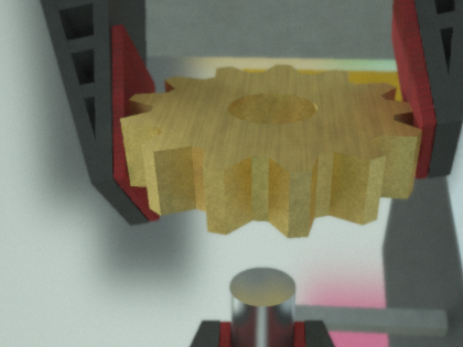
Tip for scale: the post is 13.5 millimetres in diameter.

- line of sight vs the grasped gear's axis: 66 deg
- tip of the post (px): [262, 285]
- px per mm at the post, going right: 4.9
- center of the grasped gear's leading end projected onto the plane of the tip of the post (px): [270, 269]
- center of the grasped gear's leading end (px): [271, 166]
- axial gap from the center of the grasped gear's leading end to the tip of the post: 23.3 mm
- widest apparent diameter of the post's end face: 66 px
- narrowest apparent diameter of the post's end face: 39 px
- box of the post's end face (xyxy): [229, 267, 295, 306]
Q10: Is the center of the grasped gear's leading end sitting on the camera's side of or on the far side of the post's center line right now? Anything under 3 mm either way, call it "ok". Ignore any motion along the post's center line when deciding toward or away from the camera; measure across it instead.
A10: far side
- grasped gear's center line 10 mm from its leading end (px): [272, 111]
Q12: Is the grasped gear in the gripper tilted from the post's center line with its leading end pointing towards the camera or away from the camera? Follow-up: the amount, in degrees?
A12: towards, 1 deg
